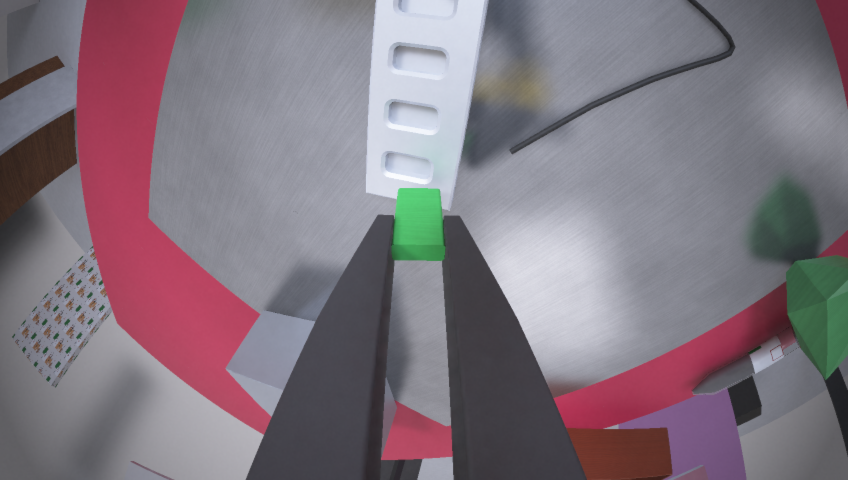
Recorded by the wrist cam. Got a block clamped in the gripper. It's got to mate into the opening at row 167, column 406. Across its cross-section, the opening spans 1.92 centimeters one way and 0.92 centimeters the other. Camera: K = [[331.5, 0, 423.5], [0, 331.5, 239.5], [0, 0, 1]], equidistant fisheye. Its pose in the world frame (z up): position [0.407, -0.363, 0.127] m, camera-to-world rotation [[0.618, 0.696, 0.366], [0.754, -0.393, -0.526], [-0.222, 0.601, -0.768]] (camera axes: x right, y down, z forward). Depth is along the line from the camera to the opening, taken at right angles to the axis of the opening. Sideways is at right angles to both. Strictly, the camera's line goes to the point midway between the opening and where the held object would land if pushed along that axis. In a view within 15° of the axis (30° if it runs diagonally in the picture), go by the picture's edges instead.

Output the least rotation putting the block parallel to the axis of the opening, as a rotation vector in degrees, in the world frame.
[10, -8, 0]
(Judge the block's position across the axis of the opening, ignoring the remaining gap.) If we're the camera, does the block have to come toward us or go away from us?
toward us
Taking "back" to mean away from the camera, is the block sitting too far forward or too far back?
too far back
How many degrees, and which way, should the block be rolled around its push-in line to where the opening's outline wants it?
6° clockwise.
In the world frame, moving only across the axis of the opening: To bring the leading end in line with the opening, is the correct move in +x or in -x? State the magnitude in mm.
10.5 mm -x
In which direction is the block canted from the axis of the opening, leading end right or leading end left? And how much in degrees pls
12° left
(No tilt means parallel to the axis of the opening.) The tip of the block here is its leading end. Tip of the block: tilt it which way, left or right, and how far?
12° to the right
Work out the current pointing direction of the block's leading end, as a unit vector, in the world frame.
[-0.15, -0.18, -0.97]
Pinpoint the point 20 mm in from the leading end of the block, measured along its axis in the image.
x=418, y=224
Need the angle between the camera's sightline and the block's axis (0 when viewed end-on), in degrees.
30
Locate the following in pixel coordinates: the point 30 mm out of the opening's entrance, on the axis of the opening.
x=382, y=205
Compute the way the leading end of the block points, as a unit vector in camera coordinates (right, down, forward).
[-0.01, -0.62, 0.79]
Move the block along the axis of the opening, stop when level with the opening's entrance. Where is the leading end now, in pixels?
x=423, y=186
